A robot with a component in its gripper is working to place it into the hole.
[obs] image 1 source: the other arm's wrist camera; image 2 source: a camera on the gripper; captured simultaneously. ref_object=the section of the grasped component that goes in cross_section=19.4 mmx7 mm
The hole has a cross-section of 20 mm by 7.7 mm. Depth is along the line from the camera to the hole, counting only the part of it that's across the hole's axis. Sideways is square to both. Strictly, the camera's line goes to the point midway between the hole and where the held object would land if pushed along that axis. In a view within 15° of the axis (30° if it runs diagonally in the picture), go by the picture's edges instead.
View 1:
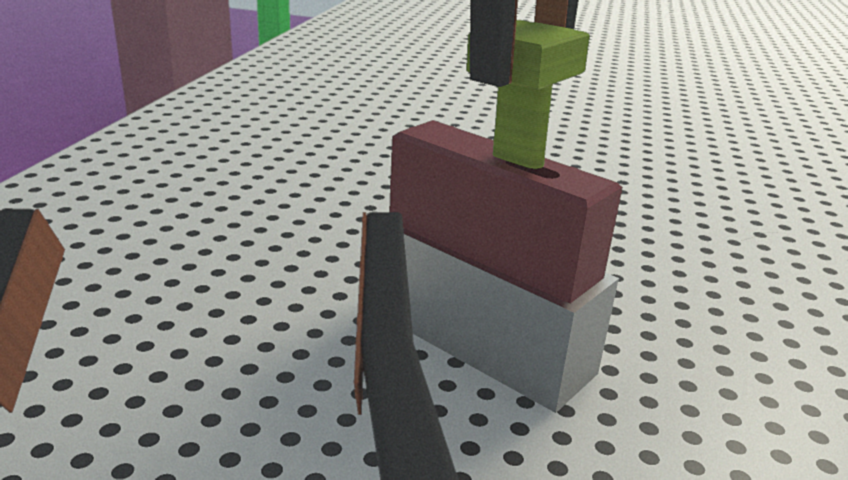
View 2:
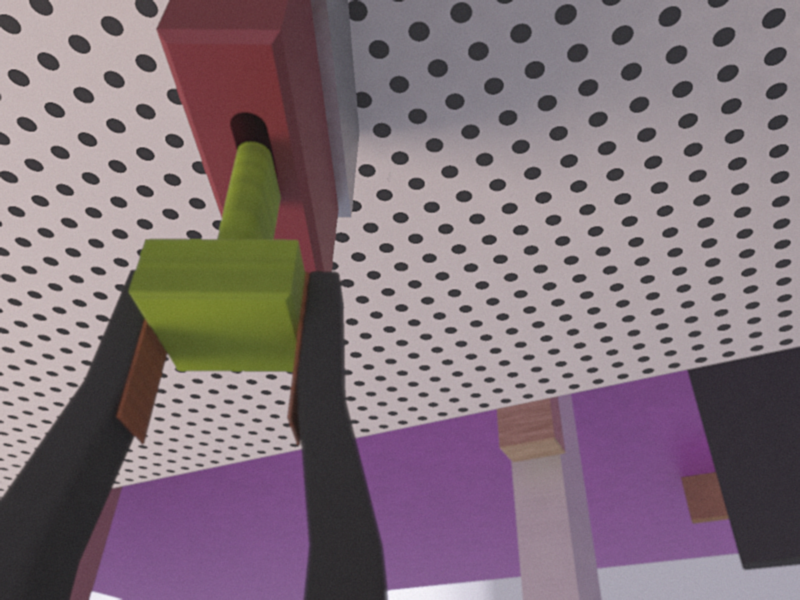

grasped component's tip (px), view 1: (517, 159)
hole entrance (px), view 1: (532, 168)
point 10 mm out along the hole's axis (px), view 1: (536, 140)
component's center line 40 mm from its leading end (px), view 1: (528, 38)
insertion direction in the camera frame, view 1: [-0.05, 0.87, 0.49]
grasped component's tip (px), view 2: (259, 176)
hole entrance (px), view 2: (254, 150)
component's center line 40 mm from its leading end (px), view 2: (229, 328)
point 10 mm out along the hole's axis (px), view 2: (247, 182)
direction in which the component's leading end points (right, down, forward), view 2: [0.00, -0.82, 0.57]
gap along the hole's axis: 1 mm
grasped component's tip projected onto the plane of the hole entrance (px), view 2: (260, 171)
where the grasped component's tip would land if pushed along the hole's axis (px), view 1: (517, 163)

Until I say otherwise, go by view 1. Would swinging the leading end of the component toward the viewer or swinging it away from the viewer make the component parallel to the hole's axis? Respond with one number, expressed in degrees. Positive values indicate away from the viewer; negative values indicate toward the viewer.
1

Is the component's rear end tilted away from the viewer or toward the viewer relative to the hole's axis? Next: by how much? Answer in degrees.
away, 1°

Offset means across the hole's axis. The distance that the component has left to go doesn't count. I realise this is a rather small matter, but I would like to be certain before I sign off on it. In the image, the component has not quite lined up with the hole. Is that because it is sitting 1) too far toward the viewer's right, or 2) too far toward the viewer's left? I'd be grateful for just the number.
2

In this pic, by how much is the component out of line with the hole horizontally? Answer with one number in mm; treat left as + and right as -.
+5 mm

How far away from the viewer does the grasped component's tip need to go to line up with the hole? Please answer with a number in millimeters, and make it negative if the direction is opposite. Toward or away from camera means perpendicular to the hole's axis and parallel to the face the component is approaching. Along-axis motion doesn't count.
-3

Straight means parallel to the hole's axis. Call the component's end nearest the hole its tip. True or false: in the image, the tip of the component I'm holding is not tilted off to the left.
True

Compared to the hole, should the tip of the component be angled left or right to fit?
Left.
